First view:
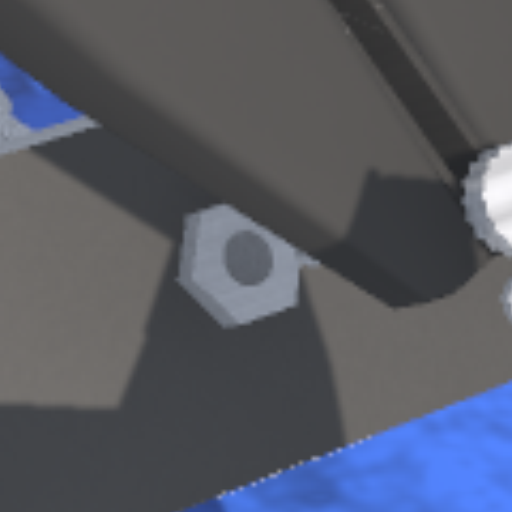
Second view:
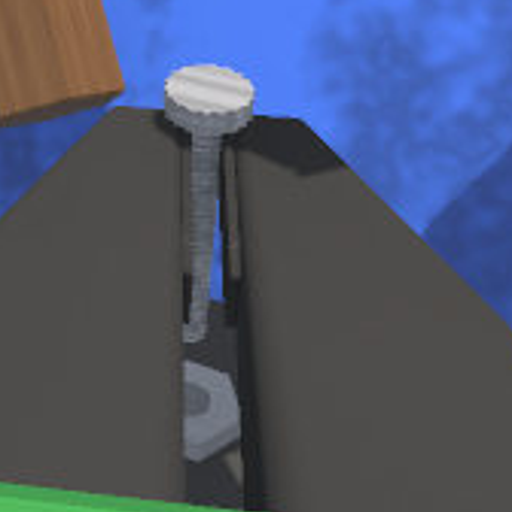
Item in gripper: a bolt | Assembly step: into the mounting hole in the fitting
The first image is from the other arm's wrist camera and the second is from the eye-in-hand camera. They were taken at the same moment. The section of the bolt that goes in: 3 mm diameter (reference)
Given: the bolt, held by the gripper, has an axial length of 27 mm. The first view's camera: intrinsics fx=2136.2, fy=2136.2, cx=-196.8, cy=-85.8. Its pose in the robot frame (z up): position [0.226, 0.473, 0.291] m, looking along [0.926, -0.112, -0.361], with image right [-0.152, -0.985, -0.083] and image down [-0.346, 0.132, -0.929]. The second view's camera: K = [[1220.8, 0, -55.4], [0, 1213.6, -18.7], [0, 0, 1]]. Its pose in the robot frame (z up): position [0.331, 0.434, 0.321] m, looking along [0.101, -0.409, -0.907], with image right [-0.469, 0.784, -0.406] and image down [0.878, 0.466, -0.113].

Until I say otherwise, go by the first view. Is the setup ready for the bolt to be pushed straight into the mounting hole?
Yes. It's lined up and straight, so guide it straight in.
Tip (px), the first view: (309, 247)
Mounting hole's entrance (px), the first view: (248, 258)
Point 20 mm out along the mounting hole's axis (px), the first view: (390, 225)
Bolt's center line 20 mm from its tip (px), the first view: (467, 211)
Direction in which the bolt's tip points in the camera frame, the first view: [-0.31, 0.26, 0.91]
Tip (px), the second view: (188, 331)
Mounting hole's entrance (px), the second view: (187, 398)
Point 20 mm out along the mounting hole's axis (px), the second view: (202, 234)
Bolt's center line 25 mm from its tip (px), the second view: (207, 105)
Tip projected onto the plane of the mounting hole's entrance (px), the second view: (183, 395)
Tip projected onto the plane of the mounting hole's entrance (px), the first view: (254, 259)

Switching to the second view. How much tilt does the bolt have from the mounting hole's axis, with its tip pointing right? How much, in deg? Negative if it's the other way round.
0
